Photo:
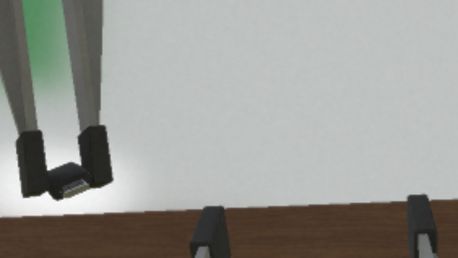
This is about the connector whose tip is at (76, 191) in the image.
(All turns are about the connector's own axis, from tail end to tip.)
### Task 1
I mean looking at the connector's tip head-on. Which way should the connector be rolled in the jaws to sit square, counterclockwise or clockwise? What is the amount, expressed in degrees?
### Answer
17° clockwise
